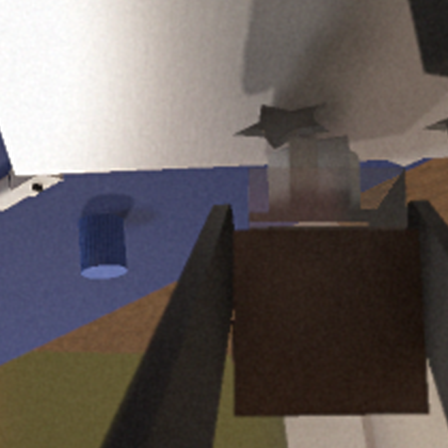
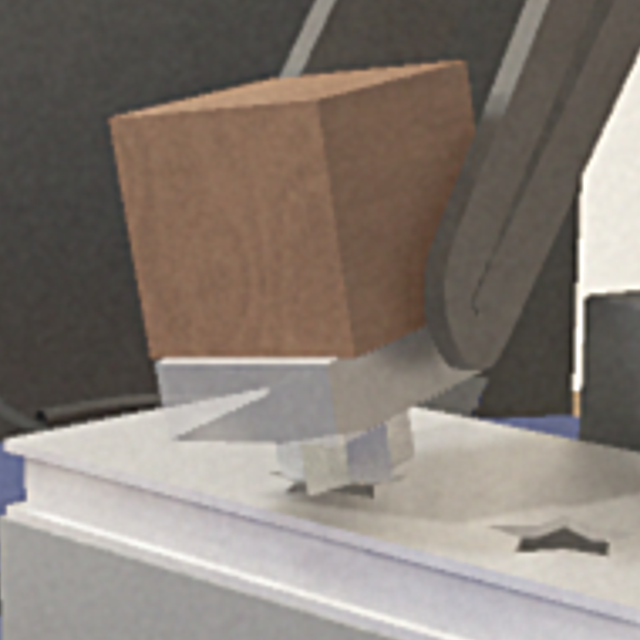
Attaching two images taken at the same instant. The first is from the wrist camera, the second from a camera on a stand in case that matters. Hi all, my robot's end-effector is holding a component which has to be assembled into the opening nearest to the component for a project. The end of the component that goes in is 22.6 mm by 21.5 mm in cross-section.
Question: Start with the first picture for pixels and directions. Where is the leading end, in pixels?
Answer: [314, 148]
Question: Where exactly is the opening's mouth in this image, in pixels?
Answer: [285, 125]
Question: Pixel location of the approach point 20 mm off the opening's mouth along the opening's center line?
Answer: [296, 204]
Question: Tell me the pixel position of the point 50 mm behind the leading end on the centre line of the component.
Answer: [320, 355]
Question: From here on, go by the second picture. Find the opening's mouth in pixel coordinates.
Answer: [335, 480]
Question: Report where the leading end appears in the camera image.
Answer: [349, 473]
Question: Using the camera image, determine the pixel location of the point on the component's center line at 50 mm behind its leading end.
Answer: [303, 171]
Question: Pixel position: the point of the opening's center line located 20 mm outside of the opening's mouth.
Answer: [336, 364]
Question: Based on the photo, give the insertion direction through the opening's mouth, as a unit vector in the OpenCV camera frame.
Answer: [-0.01, 0.98, 0.21]
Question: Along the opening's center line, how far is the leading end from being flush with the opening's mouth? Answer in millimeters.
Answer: 3.6 mm
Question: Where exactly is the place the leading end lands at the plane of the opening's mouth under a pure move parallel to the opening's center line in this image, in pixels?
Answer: [348, 495]
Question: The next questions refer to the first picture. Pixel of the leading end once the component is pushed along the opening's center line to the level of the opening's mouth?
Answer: [312, 135]
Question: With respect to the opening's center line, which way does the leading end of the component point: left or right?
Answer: right
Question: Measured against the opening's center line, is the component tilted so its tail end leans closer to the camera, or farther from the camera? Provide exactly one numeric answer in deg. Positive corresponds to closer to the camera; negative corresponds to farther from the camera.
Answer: -5
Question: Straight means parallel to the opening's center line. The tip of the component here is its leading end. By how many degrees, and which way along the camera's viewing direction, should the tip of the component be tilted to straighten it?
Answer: 5° away from the camera
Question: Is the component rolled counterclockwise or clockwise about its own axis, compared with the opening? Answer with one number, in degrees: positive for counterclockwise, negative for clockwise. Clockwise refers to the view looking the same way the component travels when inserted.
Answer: 9
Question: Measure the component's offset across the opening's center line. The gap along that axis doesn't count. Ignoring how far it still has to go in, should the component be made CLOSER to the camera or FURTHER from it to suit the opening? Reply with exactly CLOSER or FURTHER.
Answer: CLOSER
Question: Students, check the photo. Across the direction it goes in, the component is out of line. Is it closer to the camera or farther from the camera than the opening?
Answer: Farther
